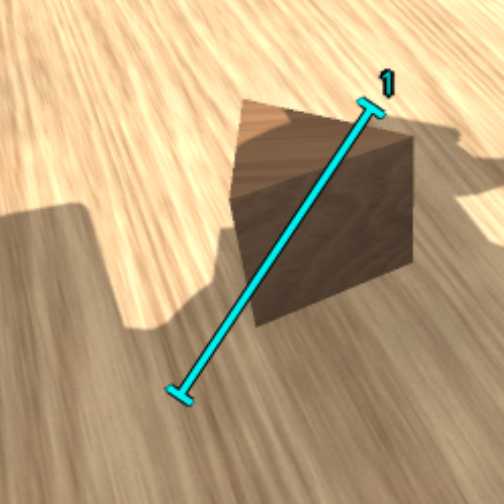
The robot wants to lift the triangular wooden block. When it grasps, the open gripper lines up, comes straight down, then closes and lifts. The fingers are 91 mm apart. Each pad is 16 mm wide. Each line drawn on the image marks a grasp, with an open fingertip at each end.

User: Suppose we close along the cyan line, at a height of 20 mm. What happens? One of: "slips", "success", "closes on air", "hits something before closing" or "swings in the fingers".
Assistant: success
